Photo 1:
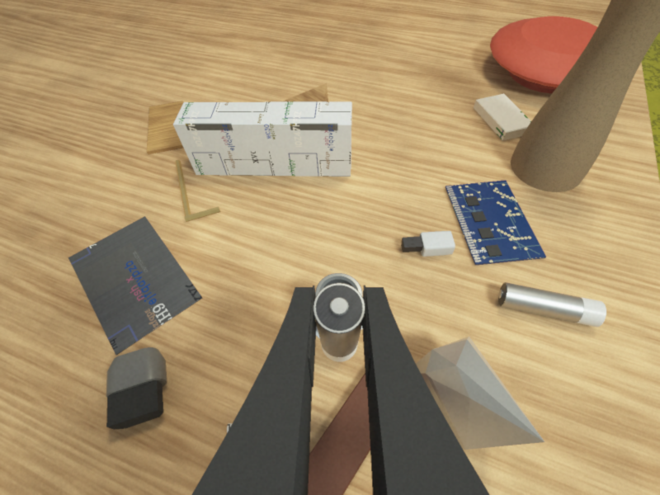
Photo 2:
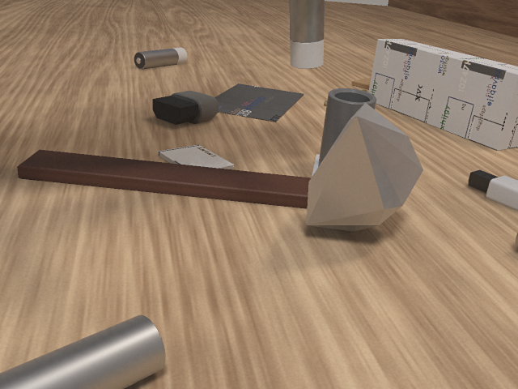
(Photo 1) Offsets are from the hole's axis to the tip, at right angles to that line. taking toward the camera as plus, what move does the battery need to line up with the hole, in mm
-29.2 mm
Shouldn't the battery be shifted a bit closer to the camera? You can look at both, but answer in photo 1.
No
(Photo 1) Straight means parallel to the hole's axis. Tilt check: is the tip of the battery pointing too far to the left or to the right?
right
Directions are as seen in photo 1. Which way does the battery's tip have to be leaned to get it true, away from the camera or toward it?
Toward
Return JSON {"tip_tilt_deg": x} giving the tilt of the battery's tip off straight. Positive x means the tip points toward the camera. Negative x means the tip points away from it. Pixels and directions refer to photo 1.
{"tip_tilt_deg": -6}
